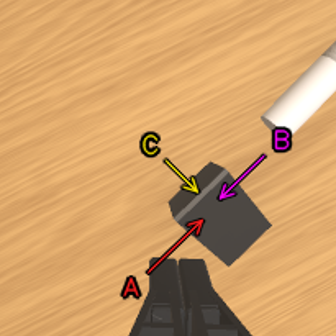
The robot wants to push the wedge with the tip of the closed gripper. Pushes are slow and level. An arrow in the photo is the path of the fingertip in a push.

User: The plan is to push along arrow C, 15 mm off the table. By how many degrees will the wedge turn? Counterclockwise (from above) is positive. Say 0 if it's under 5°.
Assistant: 0
